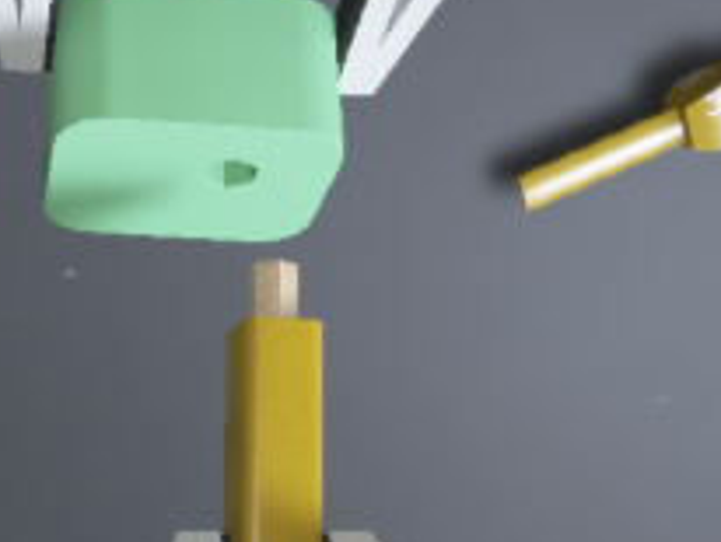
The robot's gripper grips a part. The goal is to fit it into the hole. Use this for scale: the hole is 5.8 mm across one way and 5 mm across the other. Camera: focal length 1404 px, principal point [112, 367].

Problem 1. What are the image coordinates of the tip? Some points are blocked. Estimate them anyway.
[272, 266]
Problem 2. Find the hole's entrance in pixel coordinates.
[230, 174]
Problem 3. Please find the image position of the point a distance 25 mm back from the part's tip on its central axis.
[271, 516]
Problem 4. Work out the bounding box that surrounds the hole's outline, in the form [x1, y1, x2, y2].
[204, 160, 256, 187]
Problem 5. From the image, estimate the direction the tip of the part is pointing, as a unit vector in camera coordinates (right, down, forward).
[0.03, -0.98, 0.18]
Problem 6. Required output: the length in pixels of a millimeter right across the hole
9.8
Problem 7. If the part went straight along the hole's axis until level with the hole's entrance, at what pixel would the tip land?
[268, 179]
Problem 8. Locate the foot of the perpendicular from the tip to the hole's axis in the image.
[233, 261]
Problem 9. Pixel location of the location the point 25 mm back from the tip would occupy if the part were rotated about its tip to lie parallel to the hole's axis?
[284, 506]
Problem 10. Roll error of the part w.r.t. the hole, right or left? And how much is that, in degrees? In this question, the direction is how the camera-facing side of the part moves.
Hard to tell from this view: probably between 7° left and 26° right. I'd look again from closer, or from another side.
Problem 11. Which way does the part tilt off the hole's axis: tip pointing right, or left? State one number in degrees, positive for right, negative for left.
3
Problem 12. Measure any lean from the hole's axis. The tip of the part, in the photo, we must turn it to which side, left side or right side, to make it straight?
left
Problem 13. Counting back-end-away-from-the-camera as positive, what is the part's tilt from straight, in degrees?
12 degrees
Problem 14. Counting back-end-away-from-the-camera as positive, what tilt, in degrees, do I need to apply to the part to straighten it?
-12 degrees
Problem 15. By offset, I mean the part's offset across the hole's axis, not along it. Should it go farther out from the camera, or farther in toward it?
Farther in toward the camera, 1.5 mm.
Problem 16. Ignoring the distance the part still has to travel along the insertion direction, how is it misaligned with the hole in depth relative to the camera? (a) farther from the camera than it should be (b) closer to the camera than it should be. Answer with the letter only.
a
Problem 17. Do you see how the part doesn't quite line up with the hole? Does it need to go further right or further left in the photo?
It needs to go further left.
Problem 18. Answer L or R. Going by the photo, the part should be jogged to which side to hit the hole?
L
